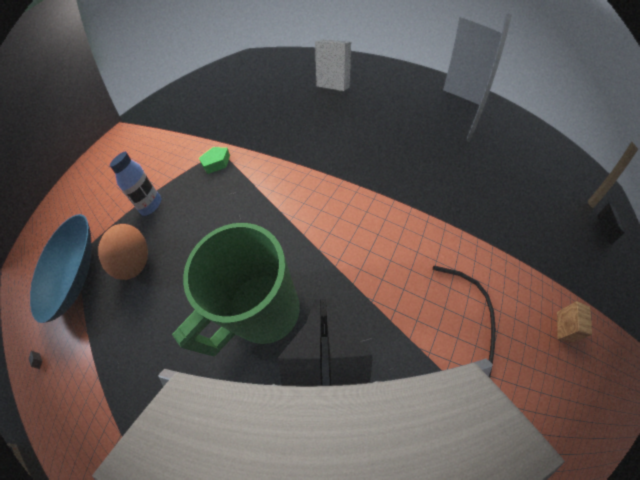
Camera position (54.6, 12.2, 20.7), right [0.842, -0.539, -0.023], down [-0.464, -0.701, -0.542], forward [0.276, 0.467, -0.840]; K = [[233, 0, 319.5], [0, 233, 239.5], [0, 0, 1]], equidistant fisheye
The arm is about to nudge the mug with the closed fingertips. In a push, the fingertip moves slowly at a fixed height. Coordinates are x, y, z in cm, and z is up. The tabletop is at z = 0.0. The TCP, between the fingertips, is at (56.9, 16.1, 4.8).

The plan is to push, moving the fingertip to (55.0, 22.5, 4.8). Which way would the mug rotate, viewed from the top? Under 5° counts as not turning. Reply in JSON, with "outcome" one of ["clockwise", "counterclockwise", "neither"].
{"outcome": "counterclockwise"}

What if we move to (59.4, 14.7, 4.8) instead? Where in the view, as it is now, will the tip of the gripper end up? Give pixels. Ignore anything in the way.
(363, 305)

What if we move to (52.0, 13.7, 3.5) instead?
(283, 374)
